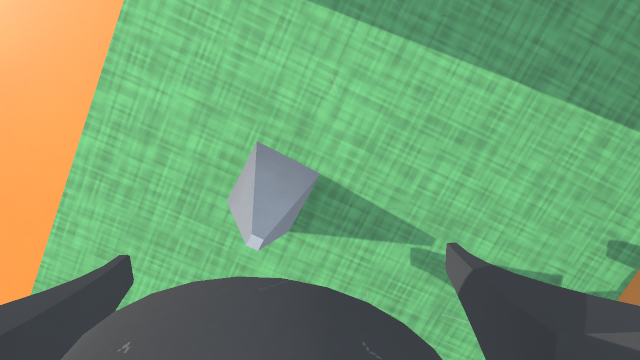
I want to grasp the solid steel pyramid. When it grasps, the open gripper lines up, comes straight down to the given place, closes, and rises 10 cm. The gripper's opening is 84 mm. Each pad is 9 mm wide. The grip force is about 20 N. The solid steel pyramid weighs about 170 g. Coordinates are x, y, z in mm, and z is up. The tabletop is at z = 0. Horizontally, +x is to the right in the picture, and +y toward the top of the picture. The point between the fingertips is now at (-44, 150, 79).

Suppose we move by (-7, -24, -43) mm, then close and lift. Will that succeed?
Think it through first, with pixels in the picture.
Open fingertips: (166, 272) and (389, 264)
Their height above the table: 36 mm
Way in: clear.
Between the pads: nothing. They close 7 mm to the side of it.
Answer: No.

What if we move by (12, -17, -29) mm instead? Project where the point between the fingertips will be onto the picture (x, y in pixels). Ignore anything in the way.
(330, 269)

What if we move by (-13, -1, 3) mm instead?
(237, 271)

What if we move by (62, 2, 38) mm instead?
(613, 343)
